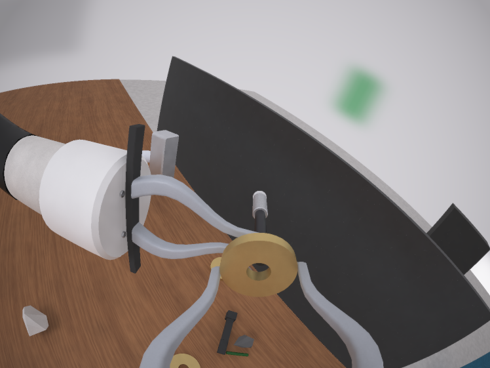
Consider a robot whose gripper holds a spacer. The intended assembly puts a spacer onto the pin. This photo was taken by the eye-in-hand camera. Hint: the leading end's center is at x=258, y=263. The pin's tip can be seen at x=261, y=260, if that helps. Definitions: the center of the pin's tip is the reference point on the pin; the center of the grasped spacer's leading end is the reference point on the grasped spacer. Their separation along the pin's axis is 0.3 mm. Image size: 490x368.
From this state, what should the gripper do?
Move the spacer 2.3 mm toward the camera. Then guide it straight on.

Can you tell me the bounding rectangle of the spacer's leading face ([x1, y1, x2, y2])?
[221, 232, 295, 288]

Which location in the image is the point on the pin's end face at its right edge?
x=268, y=260

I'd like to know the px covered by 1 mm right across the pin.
1.6

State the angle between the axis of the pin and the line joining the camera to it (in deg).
41

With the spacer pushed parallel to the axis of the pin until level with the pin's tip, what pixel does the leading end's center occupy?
x=258, y=263

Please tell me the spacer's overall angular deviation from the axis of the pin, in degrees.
0
